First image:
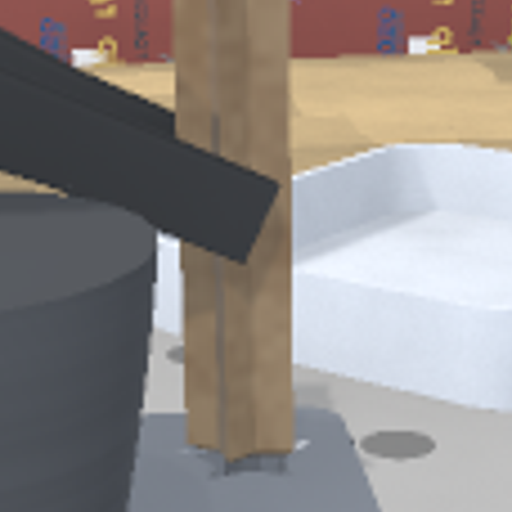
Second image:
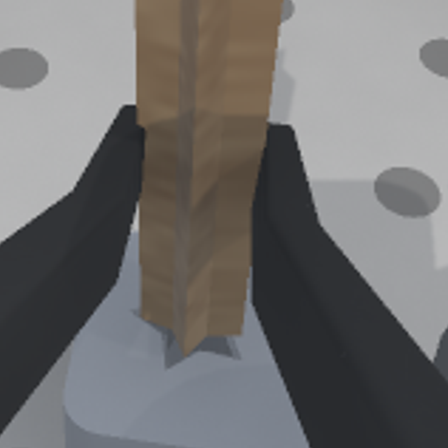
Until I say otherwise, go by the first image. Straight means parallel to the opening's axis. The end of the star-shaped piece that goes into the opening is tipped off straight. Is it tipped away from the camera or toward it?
toward
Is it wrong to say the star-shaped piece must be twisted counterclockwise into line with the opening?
Yes
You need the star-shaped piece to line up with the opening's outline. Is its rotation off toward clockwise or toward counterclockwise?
It's off toward counterclockwise.
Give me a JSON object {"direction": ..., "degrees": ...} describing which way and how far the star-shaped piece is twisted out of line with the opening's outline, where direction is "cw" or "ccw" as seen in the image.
{"direction": "ccw", "degrees": 14}
